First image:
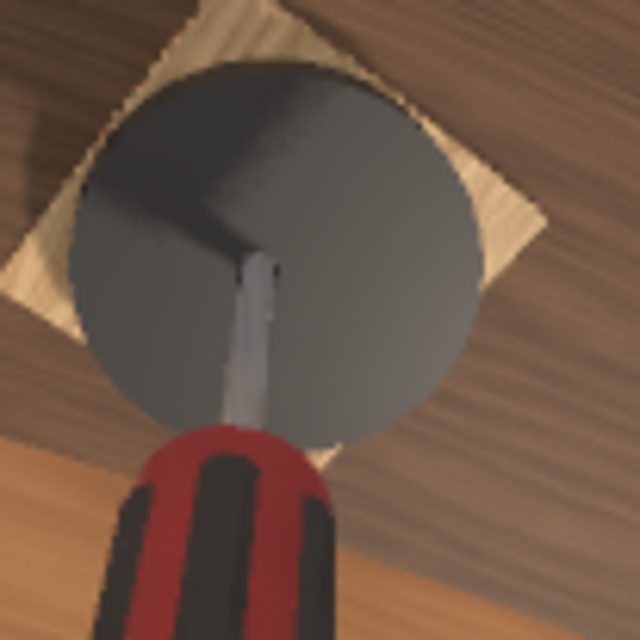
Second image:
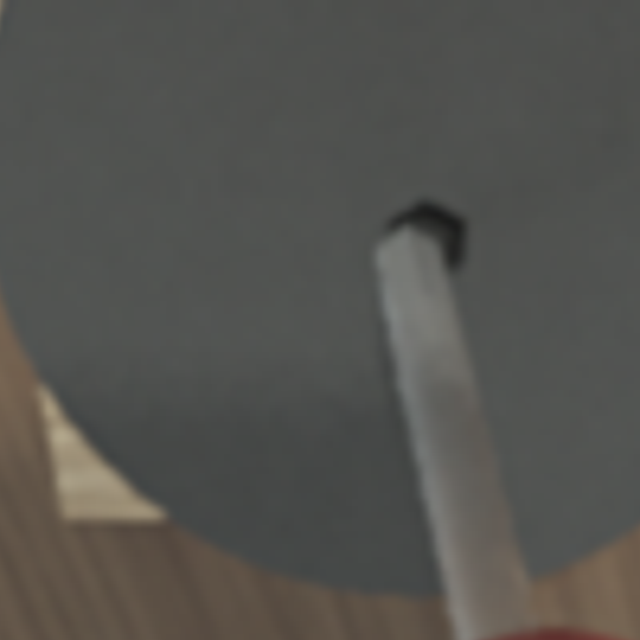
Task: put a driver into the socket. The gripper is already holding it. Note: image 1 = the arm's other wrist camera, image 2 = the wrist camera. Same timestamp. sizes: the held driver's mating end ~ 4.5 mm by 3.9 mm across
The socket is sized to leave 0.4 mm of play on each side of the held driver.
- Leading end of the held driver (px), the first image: x=259, y=265
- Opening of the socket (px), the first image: x=257, y=276
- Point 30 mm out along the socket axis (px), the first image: x=274, y=353
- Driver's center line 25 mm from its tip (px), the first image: x=250, y=348
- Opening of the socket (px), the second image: x=428, y=243
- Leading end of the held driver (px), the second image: x=407, y=259
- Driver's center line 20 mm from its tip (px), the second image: x=443, y=408
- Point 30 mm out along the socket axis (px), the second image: x=409, y=471
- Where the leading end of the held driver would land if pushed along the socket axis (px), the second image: x=408, y=256
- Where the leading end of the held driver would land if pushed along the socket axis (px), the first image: x=258, y=264

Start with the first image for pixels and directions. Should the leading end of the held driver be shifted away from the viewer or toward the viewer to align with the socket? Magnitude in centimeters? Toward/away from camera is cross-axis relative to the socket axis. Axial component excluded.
Away, 0.16 cm

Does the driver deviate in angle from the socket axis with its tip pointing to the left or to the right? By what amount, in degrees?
Right, 7°

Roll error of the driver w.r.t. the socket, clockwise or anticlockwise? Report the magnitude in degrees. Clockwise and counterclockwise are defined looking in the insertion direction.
Clockwise, 2°

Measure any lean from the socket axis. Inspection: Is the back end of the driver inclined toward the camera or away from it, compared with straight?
The back end is inclined 5° away from the camera.

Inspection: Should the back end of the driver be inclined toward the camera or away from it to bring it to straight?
The back end should be inclined 5° toward the camera.
